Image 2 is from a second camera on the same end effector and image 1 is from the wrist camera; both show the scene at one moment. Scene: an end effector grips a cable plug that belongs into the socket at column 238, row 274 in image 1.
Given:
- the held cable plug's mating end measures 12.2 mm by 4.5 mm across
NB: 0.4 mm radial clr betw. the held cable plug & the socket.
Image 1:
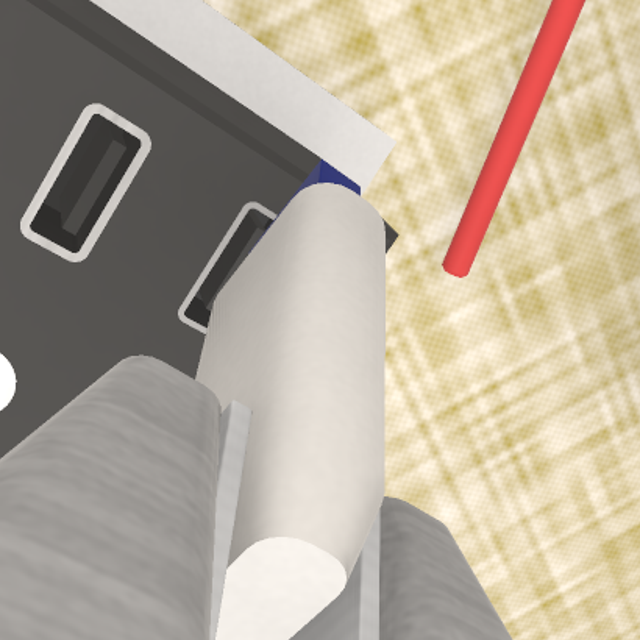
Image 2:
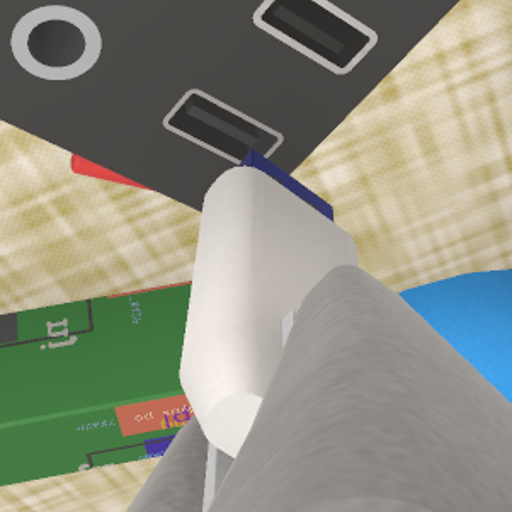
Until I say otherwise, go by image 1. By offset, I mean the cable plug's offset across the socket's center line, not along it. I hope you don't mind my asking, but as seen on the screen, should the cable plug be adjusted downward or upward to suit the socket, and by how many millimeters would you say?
Downward, 6 mm

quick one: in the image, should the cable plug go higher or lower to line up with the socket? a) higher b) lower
b

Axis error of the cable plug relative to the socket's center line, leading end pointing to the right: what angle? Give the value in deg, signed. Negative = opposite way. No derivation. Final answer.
16

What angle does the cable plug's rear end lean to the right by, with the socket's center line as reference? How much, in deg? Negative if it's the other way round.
-16

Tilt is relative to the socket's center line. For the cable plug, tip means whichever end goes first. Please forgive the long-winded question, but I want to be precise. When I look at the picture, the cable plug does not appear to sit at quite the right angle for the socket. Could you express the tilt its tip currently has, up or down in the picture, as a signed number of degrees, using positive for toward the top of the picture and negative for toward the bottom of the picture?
+11°

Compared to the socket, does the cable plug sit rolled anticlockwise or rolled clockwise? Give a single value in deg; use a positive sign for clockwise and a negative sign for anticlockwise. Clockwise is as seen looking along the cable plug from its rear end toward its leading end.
0
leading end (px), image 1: (303, 219)
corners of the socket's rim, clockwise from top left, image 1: (251, 205), (294, 233), (226, 338), (182, 314)
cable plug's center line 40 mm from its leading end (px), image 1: (265, 515)
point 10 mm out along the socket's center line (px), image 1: (256, 309)
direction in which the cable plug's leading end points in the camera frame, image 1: [0.00, -0.66, 0.75]
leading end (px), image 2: (281, 190)
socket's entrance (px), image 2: (224, 130)
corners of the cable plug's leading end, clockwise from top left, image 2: (252, 147), (333, 206), (309, 232), (229, 175)
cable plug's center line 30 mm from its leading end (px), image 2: (280, 328)
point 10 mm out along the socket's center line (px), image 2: (237, 188)
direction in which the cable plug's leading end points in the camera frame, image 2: [0.00, -0.53, 0.85]
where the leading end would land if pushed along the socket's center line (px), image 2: (274, 165)
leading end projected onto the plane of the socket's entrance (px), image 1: (293, 206)

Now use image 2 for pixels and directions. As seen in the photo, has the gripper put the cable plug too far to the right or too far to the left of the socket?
It has put it too far to the right.

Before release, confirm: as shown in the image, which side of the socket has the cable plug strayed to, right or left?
Right
